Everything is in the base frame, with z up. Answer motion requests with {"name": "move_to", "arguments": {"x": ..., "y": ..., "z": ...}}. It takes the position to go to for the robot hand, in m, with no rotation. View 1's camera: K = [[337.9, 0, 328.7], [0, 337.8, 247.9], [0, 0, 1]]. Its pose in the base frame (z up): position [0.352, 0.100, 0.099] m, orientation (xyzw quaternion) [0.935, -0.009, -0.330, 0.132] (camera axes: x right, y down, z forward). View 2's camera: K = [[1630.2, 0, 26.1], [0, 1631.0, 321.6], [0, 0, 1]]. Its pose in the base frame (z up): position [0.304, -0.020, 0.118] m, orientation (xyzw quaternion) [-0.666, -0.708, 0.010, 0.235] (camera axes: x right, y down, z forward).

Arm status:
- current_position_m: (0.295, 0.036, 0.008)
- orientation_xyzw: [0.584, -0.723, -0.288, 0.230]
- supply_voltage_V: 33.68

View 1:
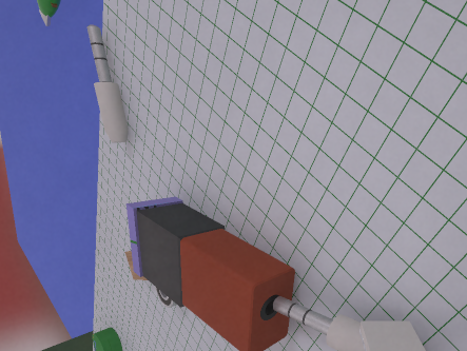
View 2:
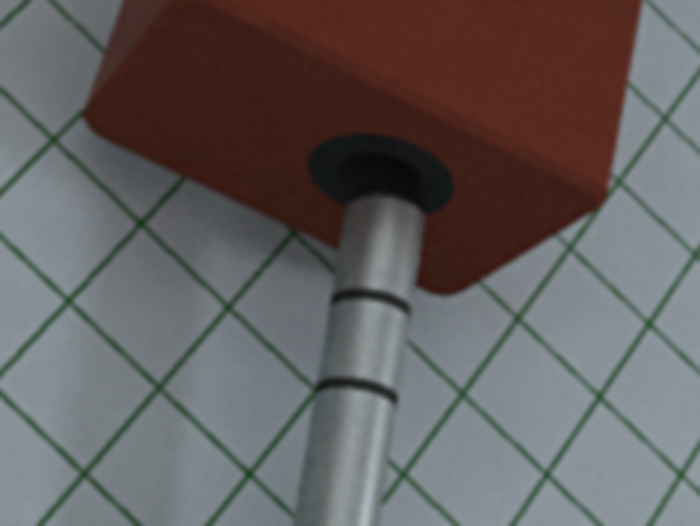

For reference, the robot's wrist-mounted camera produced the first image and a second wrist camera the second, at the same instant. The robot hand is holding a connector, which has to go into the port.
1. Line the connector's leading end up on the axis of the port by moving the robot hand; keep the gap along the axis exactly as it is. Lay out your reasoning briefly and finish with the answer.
Now at (0.295, 0.036, 0.008)
Move by (-0.001, -0.002, 0.002)
x: 0.295 - 0.001 = 0.294
y: 0.036 - 0.002 = 0.034
z: 0.008 + 0.002 = 0.010
Answer: {"name": "move_to", "arguments": {"x": 0.294, "y": 0.034, "z": 0.010}}
